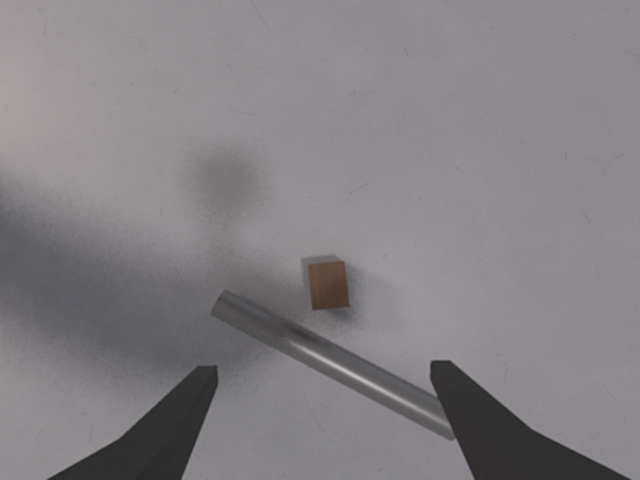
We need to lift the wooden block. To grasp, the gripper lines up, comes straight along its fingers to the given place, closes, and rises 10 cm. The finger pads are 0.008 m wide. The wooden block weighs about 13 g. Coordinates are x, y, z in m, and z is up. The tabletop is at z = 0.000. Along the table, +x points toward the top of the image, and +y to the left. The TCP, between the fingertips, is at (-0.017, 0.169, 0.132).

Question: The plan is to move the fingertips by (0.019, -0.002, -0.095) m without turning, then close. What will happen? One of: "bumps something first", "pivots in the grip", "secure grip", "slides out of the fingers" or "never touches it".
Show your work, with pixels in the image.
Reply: Open fingertips: (265, 291) and (385, 288)
Their height above the table: 0.037 m
Way in: clear.
Between the pads: nothing. They close 0.007 m short of it.
Answer: never touches it
